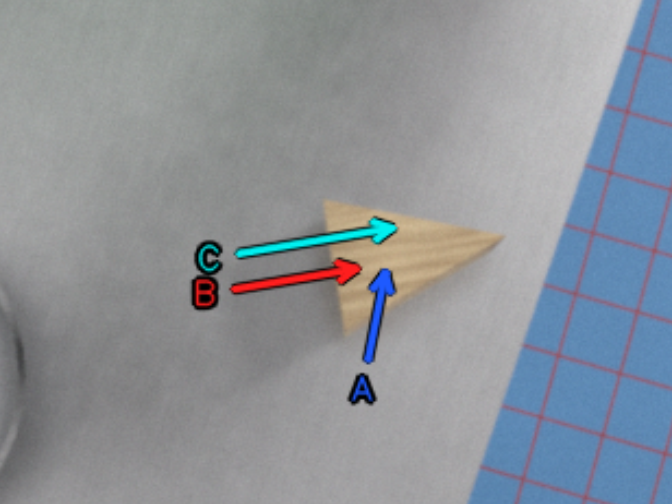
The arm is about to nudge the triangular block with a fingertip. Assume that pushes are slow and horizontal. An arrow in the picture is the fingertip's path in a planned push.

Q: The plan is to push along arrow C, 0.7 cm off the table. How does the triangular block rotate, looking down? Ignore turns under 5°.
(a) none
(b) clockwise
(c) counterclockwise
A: b
